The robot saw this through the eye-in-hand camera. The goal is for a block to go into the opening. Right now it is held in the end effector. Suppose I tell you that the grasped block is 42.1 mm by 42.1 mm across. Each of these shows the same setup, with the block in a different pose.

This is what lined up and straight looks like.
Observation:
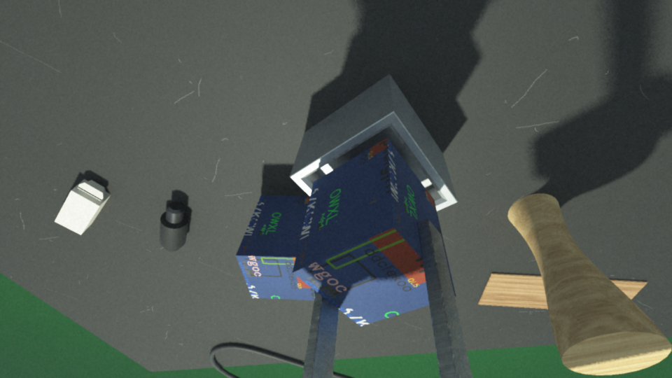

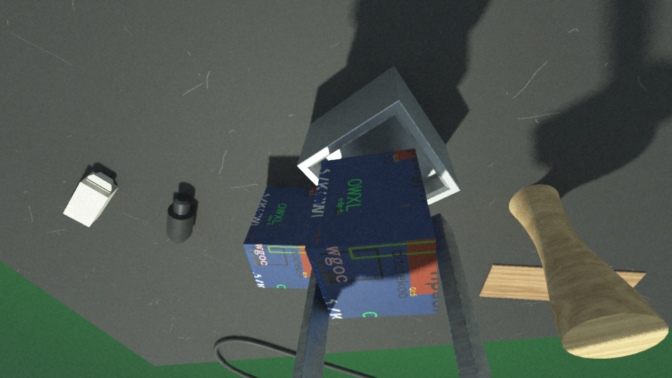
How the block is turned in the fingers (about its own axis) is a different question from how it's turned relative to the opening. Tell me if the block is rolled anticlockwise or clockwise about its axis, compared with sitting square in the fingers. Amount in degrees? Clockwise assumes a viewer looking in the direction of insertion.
26 degrees clockwise
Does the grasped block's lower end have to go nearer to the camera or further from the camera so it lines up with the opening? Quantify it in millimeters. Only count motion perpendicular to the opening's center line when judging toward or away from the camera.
1.8 mm nearer
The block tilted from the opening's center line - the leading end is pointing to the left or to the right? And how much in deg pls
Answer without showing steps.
1 degree left
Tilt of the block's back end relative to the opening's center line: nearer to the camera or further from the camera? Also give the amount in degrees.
1 degree nearer
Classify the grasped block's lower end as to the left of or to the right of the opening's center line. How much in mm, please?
2.7 mm left
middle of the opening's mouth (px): (378, 178)
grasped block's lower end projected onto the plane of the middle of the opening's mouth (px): (373, 181)

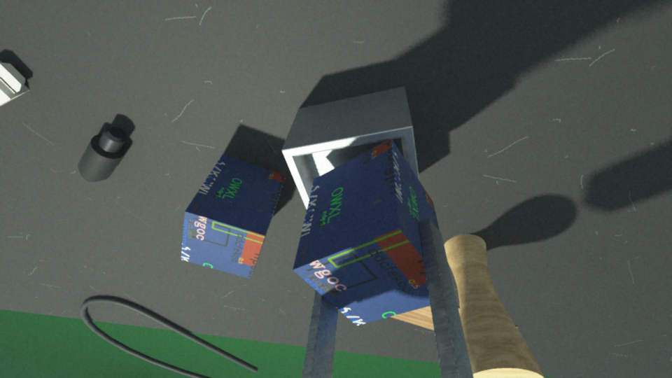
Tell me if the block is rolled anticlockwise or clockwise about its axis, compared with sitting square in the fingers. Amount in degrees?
3 degrees clockwise
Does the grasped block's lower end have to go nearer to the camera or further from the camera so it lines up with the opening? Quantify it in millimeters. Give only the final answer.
0.4 mm further
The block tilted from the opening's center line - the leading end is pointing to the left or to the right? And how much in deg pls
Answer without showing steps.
0 degrees
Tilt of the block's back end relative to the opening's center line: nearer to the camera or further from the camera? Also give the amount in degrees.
0 degrees
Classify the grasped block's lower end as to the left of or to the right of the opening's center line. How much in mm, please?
7.7 mm right
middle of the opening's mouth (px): (358, 190)
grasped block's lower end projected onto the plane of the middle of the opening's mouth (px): (374, 190)

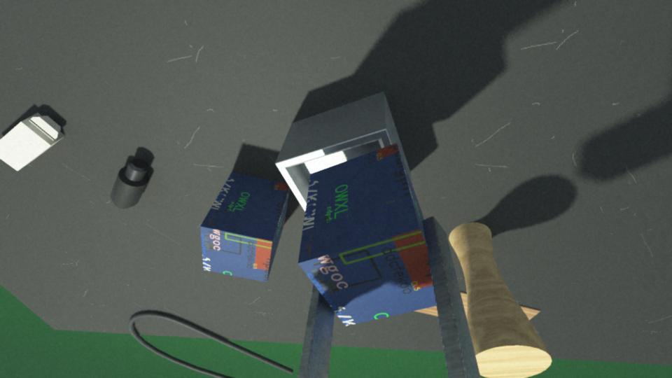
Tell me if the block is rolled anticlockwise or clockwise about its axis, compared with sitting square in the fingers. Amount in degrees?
15 degrees clockwise
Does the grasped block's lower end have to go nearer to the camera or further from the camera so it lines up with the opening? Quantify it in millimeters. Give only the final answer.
9.2 mm further
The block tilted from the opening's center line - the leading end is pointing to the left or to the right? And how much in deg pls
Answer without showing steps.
4 degrees left
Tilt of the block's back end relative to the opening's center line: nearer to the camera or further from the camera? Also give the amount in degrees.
2 degrees nearer
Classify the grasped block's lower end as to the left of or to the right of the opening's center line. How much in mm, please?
9.6 mm right
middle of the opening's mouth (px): (349, 192)
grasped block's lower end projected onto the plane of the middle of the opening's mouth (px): (368, 179)

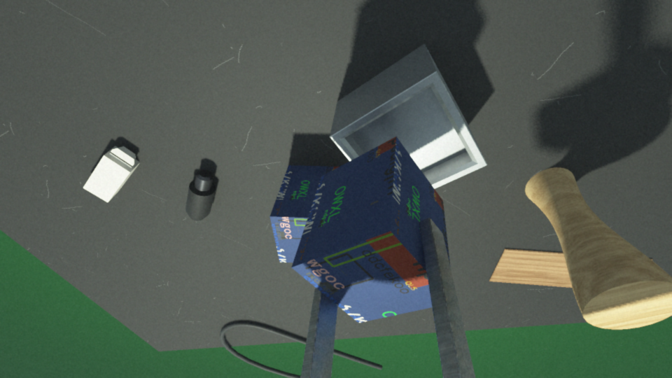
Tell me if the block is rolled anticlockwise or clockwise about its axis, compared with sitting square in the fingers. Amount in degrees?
0 degrees
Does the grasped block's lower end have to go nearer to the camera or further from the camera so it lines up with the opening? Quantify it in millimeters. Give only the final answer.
5.4 mm nearer
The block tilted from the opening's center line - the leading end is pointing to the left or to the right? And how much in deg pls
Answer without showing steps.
5 degrees right
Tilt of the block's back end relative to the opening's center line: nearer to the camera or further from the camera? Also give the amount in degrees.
1 degree further
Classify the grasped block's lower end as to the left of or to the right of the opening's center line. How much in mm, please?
15.0 mm left
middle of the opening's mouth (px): (409, 151)
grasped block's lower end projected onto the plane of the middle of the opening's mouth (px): (380, 163)

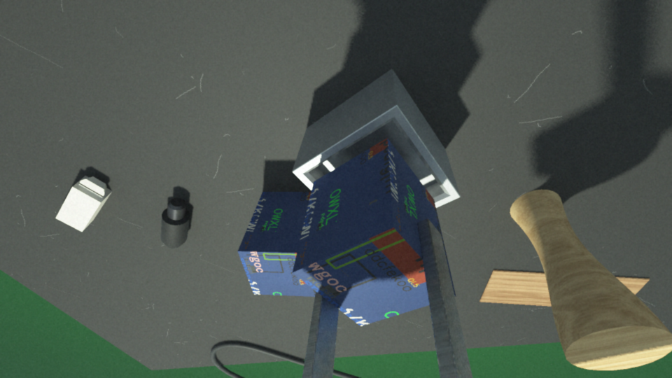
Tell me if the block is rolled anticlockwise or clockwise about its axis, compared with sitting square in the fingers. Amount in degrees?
0 degrees
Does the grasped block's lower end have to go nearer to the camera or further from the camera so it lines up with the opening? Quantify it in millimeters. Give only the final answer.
2.1 mm nearer
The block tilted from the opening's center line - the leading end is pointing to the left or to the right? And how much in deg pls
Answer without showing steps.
0 degrees
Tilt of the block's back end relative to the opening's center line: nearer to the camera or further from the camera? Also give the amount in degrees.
0 degrees
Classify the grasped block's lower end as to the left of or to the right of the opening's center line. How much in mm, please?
1.3 mm left
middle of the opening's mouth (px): (376, 184)
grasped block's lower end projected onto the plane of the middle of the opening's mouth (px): (374, 188)

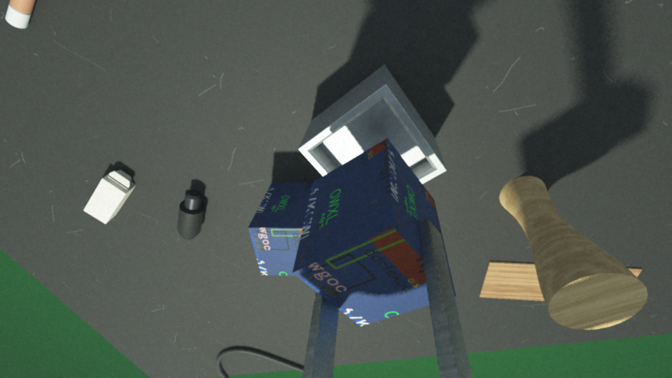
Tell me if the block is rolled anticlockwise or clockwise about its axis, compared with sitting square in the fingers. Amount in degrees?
0 degrees
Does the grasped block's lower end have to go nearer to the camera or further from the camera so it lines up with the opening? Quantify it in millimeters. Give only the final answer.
2.6 mm nearer
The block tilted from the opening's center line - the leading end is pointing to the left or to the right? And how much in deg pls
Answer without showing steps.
1 degree left
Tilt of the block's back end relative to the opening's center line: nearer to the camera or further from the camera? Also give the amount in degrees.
6 degrees further
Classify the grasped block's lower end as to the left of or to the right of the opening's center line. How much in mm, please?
1.5 mm right
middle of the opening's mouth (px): (371, 159)
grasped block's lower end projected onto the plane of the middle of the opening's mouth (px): (374, 164)

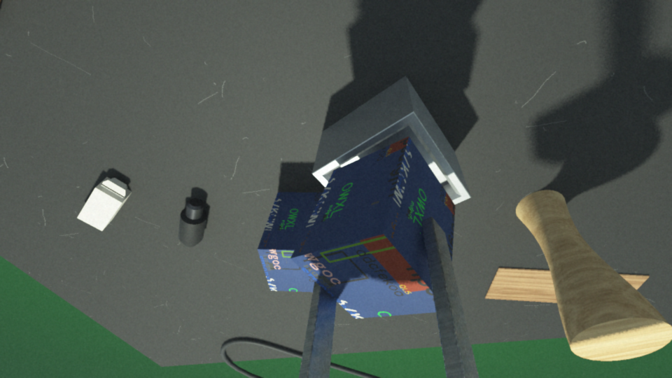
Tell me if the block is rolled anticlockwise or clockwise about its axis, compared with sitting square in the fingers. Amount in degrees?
0 degrees
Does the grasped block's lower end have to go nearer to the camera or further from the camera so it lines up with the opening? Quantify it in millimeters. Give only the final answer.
7.3 mm further
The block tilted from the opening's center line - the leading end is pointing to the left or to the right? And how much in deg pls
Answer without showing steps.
13 degrees right
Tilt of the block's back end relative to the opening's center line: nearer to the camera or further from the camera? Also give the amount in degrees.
2 degrees further
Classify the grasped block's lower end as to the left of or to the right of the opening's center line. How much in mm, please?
0.4 mm right
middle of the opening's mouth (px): (391, 185)
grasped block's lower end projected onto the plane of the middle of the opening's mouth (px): (391, 174)
